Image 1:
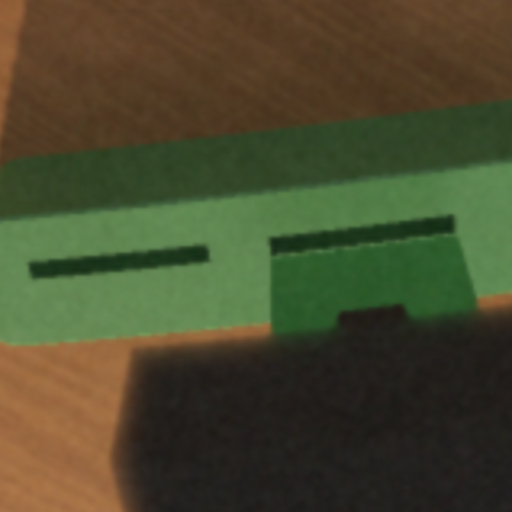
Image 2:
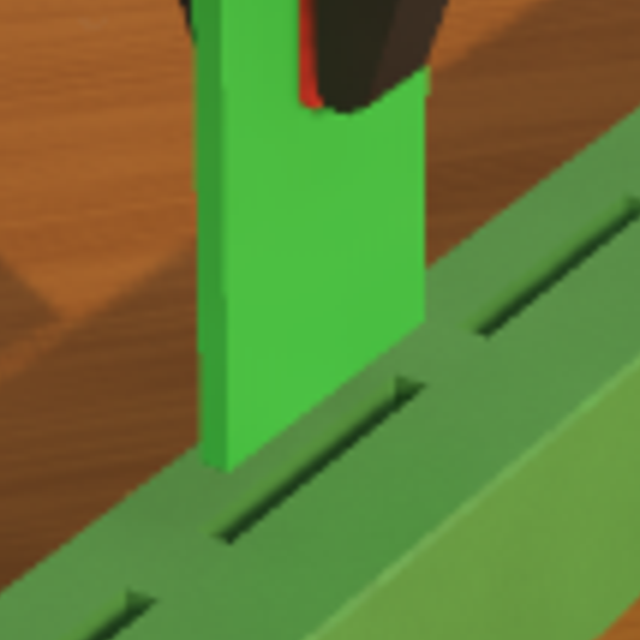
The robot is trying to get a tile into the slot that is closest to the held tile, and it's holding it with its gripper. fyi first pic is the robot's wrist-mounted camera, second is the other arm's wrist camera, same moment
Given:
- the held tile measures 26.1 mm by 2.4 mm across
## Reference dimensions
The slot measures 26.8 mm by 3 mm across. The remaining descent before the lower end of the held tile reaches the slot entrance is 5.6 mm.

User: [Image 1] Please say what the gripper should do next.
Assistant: It's lined up and straight, so slide it straight in.
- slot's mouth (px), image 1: (362, 235)
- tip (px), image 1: (364, 253)
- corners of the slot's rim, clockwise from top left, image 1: (268, 237), (454, 214), (456, 232), (271, 255)
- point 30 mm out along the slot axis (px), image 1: (377, 346)
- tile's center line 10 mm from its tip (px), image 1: (370, 288)
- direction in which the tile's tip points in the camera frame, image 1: [-0.03, -0.27, 0.96]
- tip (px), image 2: (315, 392)
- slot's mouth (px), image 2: (315, 456)
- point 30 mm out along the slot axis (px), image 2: (315, 95)
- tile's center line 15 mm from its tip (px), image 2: (314, 212)
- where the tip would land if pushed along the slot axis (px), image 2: (315, 456)
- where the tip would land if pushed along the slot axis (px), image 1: (362, 235)
